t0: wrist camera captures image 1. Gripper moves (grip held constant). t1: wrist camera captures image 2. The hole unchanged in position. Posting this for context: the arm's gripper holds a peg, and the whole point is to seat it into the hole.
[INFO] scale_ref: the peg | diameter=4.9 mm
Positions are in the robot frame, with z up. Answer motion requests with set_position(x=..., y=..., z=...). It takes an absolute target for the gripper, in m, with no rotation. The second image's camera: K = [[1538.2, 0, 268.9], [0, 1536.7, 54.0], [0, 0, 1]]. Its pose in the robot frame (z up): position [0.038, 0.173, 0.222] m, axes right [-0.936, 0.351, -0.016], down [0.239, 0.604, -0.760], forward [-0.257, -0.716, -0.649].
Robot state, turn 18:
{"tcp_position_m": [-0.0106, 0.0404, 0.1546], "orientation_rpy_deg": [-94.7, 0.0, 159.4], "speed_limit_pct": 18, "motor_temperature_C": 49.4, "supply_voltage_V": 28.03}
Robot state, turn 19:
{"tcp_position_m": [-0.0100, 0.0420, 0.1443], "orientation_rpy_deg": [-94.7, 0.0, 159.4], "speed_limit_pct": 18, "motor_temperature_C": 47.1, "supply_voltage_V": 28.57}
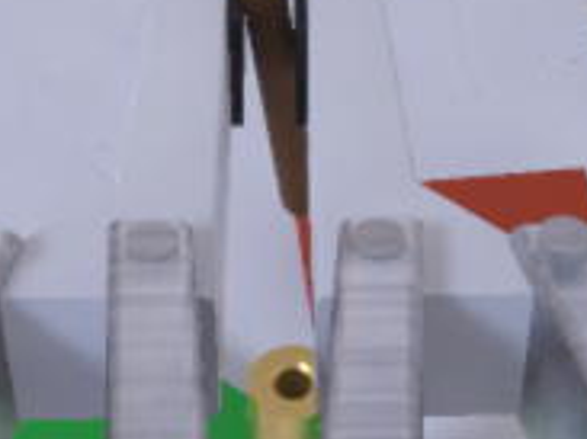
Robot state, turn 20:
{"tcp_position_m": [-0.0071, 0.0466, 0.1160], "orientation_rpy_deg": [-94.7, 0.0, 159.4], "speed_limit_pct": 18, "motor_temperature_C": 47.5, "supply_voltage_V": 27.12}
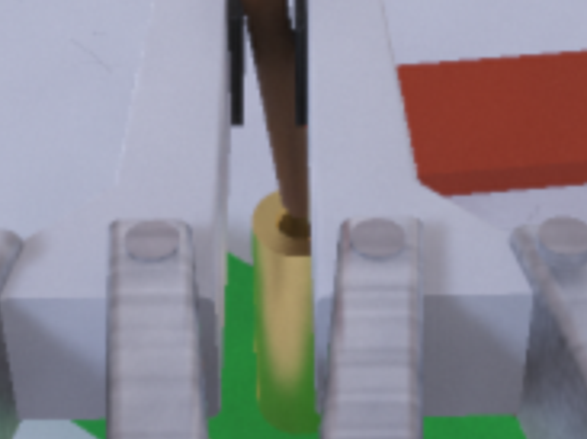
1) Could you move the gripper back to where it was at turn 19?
set_position(x=-0.0100, y=0.0420, z=0.1443)
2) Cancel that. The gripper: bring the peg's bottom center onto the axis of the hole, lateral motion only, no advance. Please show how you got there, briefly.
Now at [-0.0071, 0.0466, 0.1160]
Move by [0.0003, 0.0006, 0.0000]
x: -0.0071 + 0.0003 = -0.0068
y: 0.0466 + 0.0006 = 0.0472
z: 0.1160 + 0.0000 = 0.1160
Answer: set_position(x=-0.0068, y=0.0472, z=0.1160)
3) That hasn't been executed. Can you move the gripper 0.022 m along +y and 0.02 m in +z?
set_position(x=-0.0071, y=0.0686, z=0.1360)
